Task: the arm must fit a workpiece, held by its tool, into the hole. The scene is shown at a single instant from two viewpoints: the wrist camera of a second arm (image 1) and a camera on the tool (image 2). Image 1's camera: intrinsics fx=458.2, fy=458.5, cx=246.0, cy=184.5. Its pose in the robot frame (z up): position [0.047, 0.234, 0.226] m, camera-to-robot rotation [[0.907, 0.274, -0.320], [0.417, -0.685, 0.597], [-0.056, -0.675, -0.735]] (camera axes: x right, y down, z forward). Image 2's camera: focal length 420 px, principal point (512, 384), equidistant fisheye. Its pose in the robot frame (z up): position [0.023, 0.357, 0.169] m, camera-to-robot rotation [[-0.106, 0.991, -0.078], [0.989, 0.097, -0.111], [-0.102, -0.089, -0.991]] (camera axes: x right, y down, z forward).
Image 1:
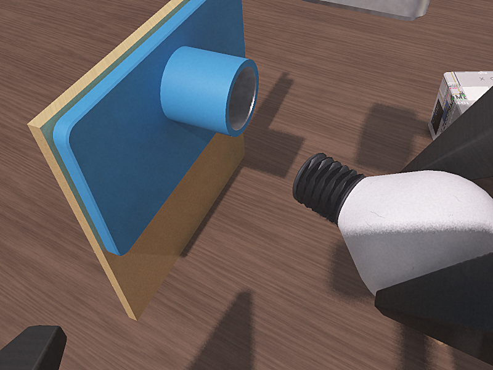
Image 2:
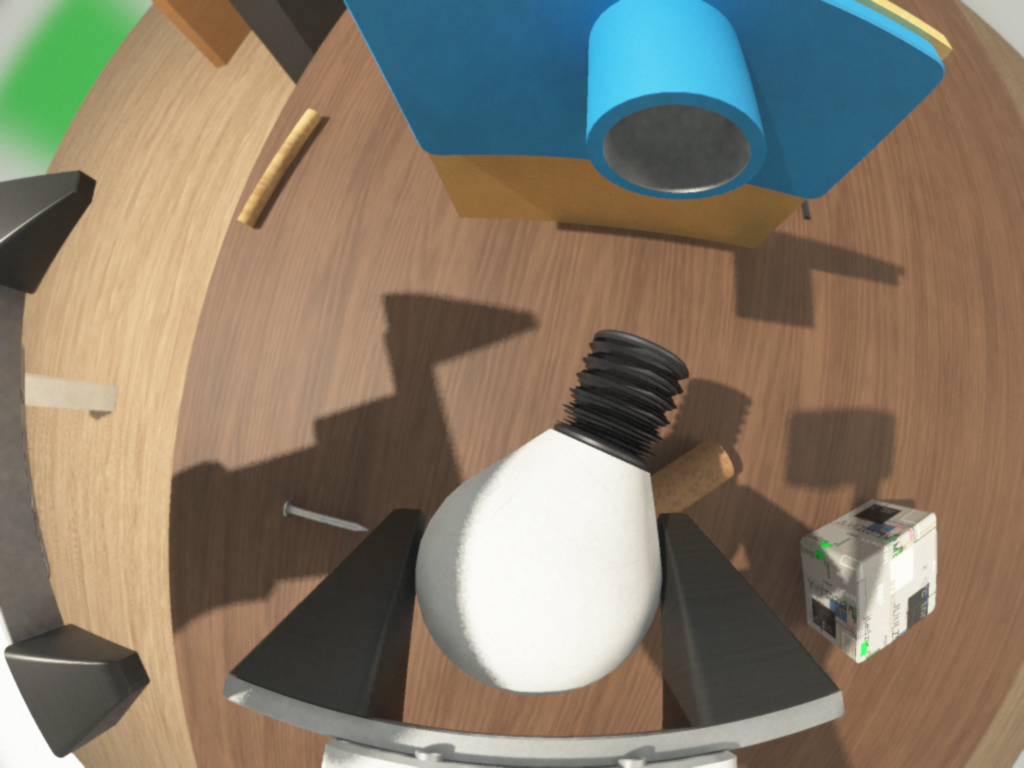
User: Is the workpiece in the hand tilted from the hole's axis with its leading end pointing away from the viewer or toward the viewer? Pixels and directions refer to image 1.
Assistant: away
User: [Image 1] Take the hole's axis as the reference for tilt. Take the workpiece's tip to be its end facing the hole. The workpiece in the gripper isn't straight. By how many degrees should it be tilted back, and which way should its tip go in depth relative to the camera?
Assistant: 15°, tip toward the camera
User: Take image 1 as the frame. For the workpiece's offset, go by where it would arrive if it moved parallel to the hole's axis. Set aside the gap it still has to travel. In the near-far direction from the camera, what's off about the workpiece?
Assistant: It's too far from the camera.
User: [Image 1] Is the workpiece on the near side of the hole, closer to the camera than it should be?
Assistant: No
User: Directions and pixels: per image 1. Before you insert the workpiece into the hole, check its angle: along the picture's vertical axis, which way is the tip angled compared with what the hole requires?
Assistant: Up
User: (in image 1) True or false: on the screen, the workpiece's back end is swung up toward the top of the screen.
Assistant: False
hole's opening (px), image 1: (243, 99)
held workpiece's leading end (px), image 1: (308, 176)
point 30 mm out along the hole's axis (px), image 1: (309, 114)
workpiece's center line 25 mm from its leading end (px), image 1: (353, 202)
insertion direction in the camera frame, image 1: [-0.91, -0.27, 0.32]
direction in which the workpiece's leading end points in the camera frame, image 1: [-0.72, -0.46, 0.51]
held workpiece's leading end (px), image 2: (642, 352)
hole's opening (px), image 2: (676, 154)
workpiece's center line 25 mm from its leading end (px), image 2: (601, 447)
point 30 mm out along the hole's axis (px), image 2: (681, 309)
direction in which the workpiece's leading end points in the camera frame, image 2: [0.42, -0.91, 0.06]
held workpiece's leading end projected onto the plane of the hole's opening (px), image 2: (646, 237)
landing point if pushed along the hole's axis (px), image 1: (248, 159)
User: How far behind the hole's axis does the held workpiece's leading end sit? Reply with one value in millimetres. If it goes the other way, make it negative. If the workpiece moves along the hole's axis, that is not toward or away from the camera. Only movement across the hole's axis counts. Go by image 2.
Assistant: 36.6
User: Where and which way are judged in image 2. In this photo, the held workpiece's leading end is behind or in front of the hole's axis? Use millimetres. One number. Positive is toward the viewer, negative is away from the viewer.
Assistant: -36.6
